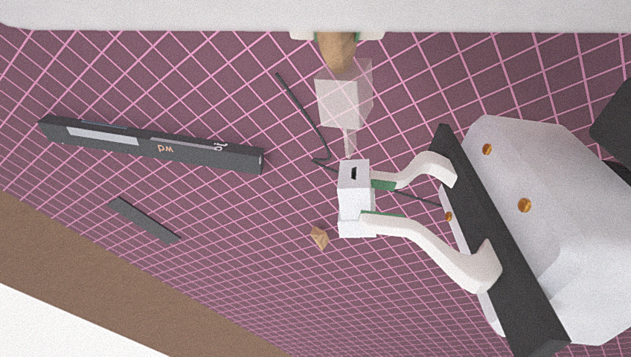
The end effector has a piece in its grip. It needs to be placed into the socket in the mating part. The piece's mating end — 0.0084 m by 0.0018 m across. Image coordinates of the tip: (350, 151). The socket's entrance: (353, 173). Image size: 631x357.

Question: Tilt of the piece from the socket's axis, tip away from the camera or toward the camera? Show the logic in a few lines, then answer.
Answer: If it were straight, the piece would be seen about 57° from end-on
It's seen about 53° from end-on
Its back end leans 57 - 53 = 4° toward the camera, so its tip points away from the camera
Final answer: away
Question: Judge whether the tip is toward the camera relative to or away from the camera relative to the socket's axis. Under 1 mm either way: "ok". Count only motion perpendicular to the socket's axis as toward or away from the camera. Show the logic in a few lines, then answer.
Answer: Tip at (350, 151), socket at (353, 173)
Gap along the axis ≈ 12.5 mm
Pushed straight in, it lands at (353, 179)
Its miss has a component of 6.0 px toward the camera
Scale that way ≈ 1.58 px/mm
Offset = 6.0 / 1.58 = 3.8 mm
Final answer: toward
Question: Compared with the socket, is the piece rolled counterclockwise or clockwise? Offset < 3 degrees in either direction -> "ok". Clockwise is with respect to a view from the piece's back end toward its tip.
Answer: clockwise
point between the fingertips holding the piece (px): (336, 34)
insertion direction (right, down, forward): [0.15, 0.78, 0.60]
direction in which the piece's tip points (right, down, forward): [0.14, 0.74, 0.66]
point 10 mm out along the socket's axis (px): (351, 151)
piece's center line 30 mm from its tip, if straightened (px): (342, 69)
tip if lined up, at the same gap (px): (351, 146)
